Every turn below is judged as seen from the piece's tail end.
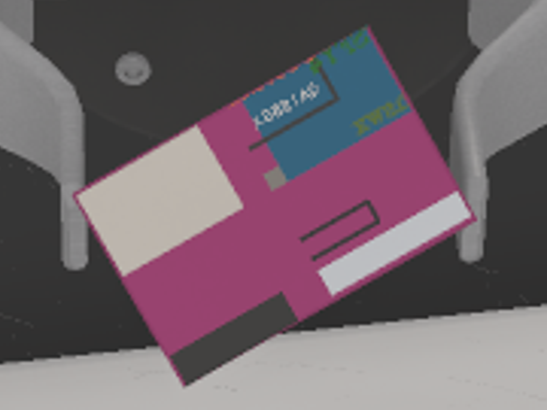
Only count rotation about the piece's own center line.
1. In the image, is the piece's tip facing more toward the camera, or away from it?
Toward
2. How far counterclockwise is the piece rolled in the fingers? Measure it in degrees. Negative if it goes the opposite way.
-29
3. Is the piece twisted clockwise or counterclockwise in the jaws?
Clockwise
